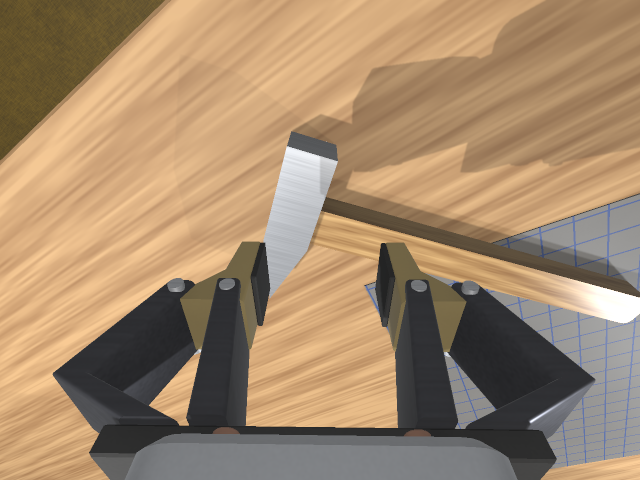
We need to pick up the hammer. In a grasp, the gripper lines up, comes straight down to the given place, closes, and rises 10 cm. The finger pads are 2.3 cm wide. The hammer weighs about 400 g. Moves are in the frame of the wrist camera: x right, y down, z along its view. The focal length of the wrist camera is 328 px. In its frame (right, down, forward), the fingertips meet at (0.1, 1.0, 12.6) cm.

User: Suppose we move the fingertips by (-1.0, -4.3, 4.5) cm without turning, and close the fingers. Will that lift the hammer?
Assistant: Yes.
